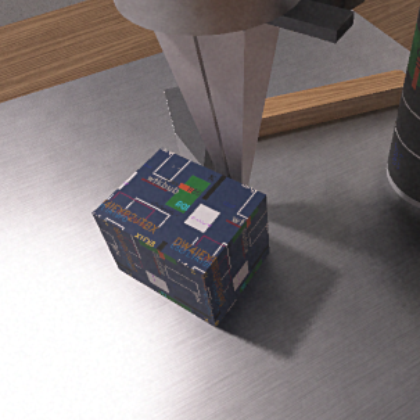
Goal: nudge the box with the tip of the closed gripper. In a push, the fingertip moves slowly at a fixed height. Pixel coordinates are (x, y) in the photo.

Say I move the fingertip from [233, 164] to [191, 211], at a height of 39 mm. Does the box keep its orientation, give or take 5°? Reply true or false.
true
